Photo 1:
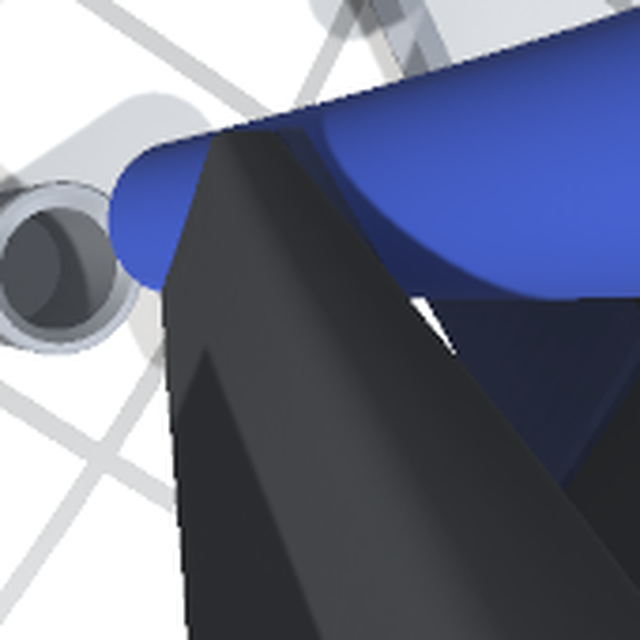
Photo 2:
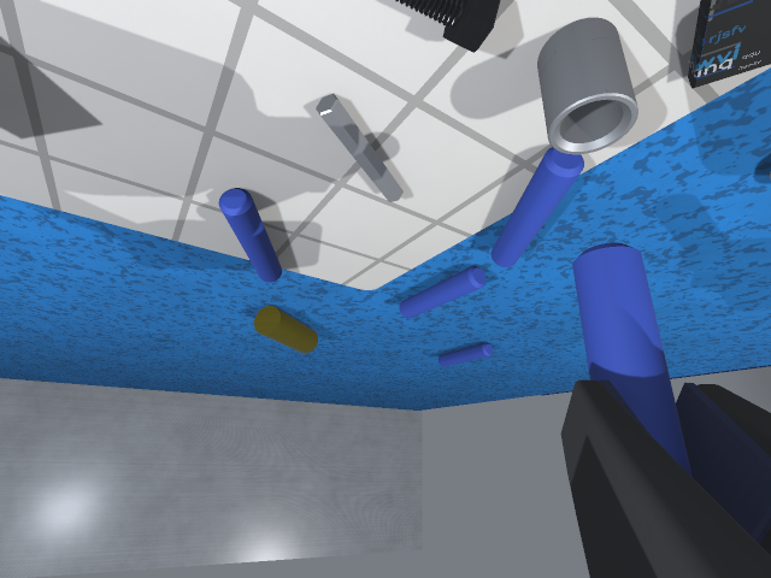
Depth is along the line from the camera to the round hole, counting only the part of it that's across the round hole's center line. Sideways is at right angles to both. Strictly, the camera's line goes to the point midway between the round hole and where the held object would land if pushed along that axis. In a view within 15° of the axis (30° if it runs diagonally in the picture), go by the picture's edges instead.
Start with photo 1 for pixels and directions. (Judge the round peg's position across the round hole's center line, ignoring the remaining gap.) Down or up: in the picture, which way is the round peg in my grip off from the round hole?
up
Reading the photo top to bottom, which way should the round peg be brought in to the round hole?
Toward the bottom
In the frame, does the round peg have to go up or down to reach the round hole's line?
It has to go down in the frame.
